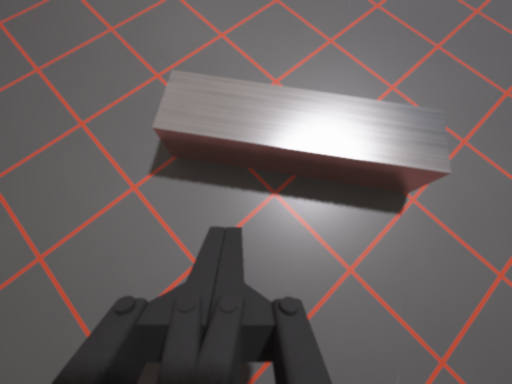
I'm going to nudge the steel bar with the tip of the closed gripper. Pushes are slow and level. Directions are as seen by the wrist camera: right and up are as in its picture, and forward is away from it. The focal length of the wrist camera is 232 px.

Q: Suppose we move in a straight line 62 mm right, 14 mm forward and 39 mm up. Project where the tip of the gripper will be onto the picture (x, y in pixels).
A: (356, 156)

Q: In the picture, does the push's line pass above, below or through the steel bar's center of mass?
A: Below it

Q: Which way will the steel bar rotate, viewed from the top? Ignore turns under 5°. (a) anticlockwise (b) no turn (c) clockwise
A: a

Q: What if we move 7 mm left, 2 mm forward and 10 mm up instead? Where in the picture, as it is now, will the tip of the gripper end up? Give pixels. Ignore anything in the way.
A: (211, 217)

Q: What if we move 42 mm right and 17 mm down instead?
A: (323, 279)

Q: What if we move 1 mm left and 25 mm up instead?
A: (222, 182)
